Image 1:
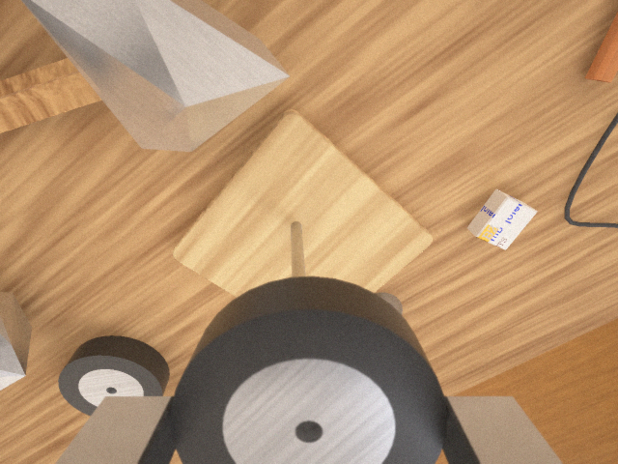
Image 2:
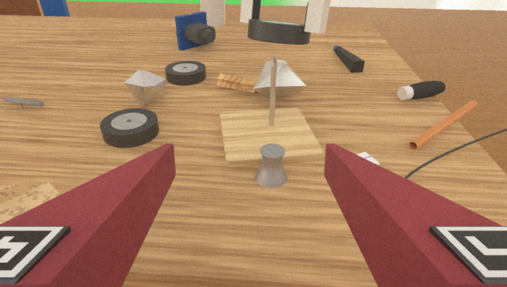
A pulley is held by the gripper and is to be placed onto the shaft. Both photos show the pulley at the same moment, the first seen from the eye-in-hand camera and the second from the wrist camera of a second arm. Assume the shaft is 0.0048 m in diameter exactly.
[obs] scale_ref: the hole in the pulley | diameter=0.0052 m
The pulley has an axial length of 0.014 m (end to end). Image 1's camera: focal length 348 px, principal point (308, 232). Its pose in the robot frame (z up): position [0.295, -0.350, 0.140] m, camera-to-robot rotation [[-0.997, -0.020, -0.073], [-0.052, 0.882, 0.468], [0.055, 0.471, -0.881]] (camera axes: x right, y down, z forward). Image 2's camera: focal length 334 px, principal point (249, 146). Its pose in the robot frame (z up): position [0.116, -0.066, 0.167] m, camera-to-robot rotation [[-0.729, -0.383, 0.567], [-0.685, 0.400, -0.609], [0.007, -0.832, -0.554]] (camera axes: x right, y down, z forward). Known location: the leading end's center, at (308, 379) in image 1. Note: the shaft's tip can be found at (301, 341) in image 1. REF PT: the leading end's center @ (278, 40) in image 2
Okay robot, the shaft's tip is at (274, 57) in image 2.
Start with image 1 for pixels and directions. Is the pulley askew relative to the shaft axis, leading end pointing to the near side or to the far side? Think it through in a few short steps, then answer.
If it were straight, the pulley would be seen about 51° from end-on
It's seen about 40° from end-on
Its tail end leans 51 - 40 = 11° to the near side, so its leading end points to the far side
Answer: Far side
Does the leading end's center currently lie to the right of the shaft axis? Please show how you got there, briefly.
Leading end at (308, 379), shaft at (301, 341)
Gap along the axis ≈ 13.8 mm
Pushed straight on, it lands at (306, 334)
Its miss has a component of 4.6 px right
Scale that way ≈ 3.85 px/mm
Offset = 4.6 / 3.85 = 1.2 mm
Answer: Yes
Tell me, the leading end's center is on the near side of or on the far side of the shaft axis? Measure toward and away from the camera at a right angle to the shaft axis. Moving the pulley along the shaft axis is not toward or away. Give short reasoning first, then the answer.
Image 1: leading end at (308, 379), shaft at (301, 341)
Image 2: leading end at (278, 40), shaft at (274, 57)
Let g be the gap along the axis, d the offset away from image 1's camera, and s the offset to the right in image 1
s ≈ 1.2 mm
In image 1 it looks 8.3 mm out along the axis: 0.71 g + 0.7 d - 0.01 s = 8.3
In image 2 it looks 13.5 mm out along the axis: 0.95 g - 0.27 d - 0.18 s = 13.5
Solving: g = 13.8 mm, d = -2.2 mm
Answer: Near side
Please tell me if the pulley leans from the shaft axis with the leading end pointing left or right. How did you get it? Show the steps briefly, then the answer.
Leading end at (308, 379)
10 mm back along its center line: (308, 415)
If it were straight, that would be at (311, 422)
The difference has a component of 2.4 px left
At about 5.07 px/mm, that's 2.4 / 5.07 = 0.5 mm
Its tail end leans asin(0.5 / 10) = 3° that way, so its leading end points right
Answer: Right
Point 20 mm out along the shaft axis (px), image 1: (305, 412)
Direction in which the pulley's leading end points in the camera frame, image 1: [0.00, -0.29, 0.96]
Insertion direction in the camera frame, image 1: [-0.05, -0.47, 0.88]
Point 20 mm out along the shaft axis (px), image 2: (275, 33)
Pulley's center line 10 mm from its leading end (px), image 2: (279, 27)
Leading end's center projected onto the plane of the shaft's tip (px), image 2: (277, 56)
